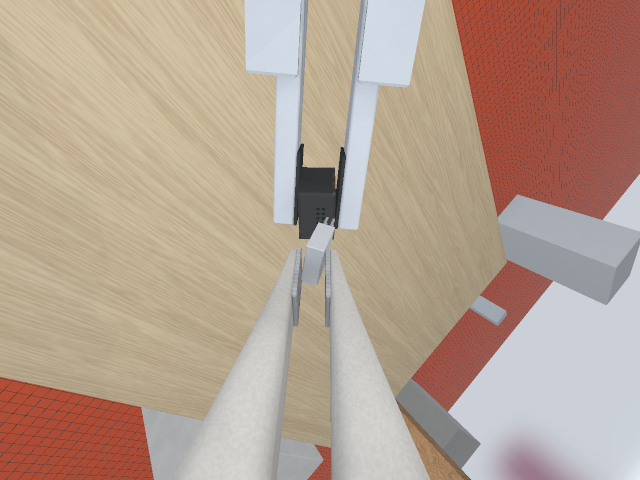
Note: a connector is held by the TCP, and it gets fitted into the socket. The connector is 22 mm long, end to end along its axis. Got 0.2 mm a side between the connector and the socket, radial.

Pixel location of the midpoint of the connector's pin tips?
(327, 232)
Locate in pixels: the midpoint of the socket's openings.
(320, 220)
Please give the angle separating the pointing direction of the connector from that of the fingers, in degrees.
14 deg
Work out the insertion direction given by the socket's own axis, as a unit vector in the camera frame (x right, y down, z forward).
[0.02, -0.57, 0.82]
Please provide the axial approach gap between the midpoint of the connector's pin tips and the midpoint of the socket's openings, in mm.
27.1 mm
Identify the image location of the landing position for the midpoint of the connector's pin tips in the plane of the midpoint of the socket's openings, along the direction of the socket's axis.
(327, 199)
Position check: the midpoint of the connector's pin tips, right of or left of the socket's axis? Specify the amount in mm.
Right, 3.2 mm
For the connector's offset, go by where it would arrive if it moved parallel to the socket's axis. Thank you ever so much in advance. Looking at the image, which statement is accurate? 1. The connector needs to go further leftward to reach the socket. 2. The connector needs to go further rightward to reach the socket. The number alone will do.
1
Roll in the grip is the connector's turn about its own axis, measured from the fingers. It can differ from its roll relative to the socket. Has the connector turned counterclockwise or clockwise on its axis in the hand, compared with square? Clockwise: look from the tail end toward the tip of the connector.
Clockwise
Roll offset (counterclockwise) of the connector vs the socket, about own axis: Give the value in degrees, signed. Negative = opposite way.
-9
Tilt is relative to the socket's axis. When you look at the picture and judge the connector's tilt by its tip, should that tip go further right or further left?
The tip should go further left.
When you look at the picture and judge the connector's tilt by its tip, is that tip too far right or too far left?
The tip is too far right.
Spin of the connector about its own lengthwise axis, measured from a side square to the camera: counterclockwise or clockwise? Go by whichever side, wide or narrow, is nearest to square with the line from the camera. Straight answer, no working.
Counterclockwise
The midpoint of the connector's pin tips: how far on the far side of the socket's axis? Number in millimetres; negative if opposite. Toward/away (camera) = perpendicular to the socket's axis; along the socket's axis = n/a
-11.3
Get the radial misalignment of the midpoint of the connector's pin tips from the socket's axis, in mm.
11.8 mm
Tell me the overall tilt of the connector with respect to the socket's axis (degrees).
14 deg
